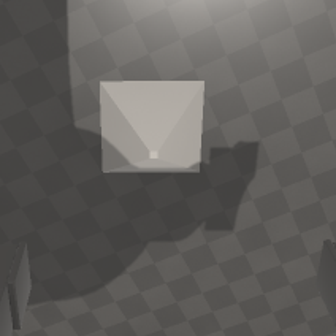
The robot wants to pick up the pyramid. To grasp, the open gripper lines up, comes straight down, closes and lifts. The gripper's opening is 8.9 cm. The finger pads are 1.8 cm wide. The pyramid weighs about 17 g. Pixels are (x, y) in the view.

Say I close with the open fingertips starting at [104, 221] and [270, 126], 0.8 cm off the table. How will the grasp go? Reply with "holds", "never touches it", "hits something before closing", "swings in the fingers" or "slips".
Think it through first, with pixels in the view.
Way in: clear.
The fingers overlap it by 0.5 cm from their tips.
They meet a corner or a slope.
That's too steep for friction to hold.
Answer: slips
